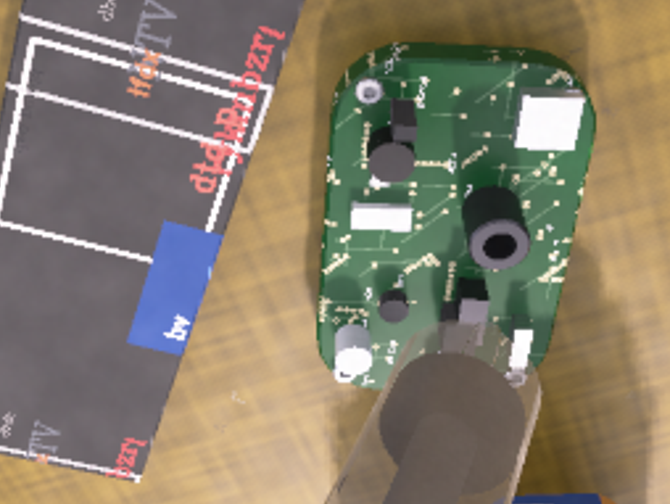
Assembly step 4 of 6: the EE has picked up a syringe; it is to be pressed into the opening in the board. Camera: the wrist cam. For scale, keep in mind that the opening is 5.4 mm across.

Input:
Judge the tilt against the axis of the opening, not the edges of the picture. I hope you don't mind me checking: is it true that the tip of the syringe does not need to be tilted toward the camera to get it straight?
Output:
No
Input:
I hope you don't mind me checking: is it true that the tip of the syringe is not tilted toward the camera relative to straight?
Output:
Yes
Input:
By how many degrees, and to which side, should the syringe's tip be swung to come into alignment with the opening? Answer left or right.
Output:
19.0 degrees, left
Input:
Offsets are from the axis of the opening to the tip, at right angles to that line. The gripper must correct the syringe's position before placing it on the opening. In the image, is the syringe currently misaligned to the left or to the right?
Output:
To the left
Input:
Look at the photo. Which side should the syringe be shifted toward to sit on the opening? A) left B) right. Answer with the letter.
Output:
B
